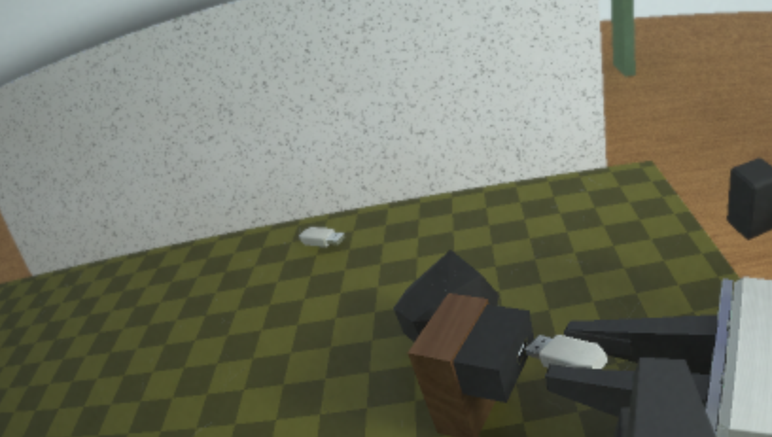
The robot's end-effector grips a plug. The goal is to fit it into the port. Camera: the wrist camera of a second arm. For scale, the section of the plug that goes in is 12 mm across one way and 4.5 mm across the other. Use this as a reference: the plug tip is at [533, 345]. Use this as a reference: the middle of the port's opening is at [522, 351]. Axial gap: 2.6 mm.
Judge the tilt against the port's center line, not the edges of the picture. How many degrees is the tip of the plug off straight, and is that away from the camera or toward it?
25°, away from the camera
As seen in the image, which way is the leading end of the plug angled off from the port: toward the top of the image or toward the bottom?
top
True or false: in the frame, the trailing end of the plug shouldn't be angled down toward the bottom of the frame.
True
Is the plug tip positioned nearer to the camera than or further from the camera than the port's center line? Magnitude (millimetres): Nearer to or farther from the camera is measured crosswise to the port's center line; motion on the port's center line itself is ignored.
Can't tell exactly from this view: probably between 0 mm and 12 mm further. I'd look again from closer, or from another side.
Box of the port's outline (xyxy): [517, 339, 527, 363]
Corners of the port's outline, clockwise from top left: [526, 339], [527, 346], [519, 363], [517, 356]
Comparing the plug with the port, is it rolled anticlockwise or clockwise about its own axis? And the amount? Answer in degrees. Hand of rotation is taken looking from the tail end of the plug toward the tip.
Can't tell exactly from this view: somewhere between 24° clockwise and 14° anticlockwise. I'd look again from closer, or from another side.
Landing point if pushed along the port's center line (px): [528, 344]
